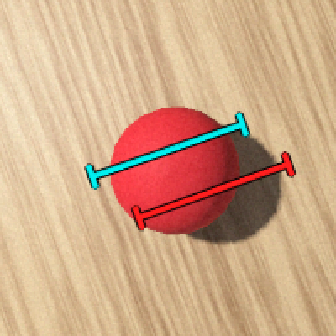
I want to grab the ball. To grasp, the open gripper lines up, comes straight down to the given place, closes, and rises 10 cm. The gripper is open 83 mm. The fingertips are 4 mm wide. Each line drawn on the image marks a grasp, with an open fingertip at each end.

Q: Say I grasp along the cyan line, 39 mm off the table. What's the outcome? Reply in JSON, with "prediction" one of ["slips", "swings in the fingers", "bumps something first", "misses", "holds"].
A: {"prediction": "holds"}
